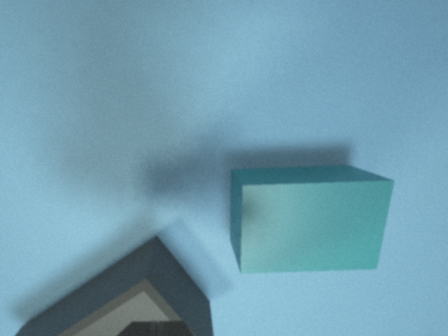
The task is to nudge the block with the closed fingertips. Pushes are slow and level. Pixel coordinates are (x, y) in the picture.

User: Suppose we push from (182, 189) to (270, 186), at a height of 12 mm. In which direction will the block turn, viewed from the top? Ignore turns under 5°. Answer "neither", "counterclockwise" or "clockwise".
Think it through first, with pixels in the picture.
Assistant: In the picture, it goes mostly right.
The center of mass is at (298, 215). Projected to the push's height, it's at (294, 211).
The push's line passes above the center of mass.
Pushing right, above the center of mass, turns it clockwise.
Answer: clockwise
